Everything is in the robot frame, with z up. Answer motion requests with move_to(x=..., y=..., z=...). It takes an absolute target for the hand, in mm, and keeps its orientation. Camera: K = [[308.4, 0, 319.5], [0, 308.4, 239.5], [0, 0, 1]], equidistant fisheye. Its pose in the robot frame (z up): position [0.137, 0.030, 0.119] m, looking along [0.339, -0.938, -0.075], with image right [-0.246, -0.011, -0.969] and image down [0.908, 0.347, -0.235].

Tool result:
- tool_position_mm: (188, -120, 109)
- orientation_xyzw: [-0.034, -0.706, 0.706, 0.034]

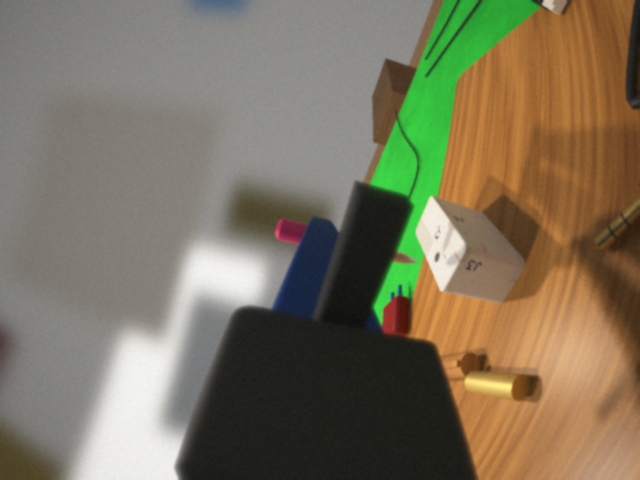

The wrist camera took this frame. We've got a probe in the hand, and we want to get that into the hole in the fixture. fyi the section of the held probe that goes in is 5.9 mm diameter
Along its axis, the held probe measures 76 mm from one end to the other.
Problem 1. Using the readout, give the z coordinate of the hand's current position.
109 mm
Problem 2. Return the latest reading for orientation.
[-0.034, -0.706, 0.706, 0.034]
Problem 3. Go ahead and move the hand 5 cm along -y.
move_to(x=188, y=-170, z=109)
